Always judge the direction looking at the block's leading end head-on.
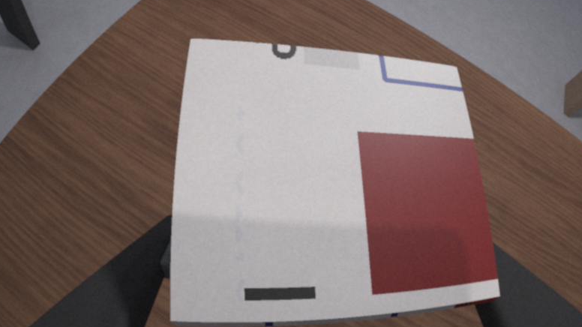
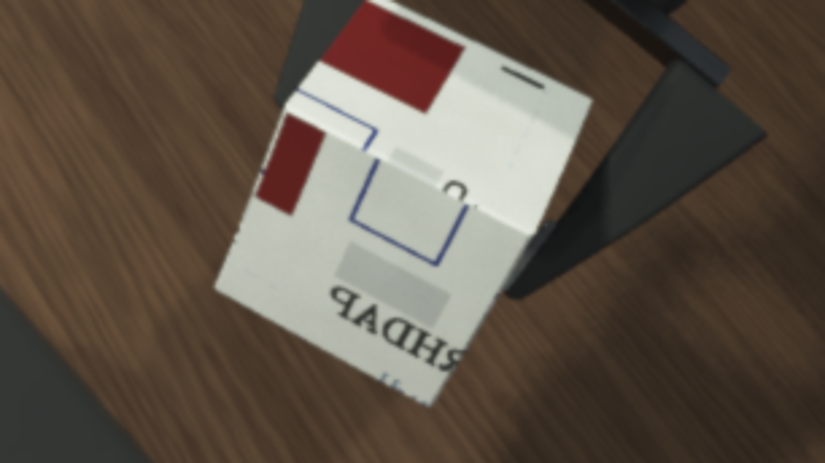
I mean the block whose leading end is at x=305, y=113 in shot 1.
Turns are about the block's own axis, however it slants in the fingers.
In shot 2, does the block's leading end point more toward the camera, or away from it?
toward
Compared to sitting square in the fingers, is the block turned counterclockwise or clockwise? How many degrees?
counterclockwise, 13 degrees
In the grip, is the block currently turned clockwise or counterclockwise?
counterclockwise
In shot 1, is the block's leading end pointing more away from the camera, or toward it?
away
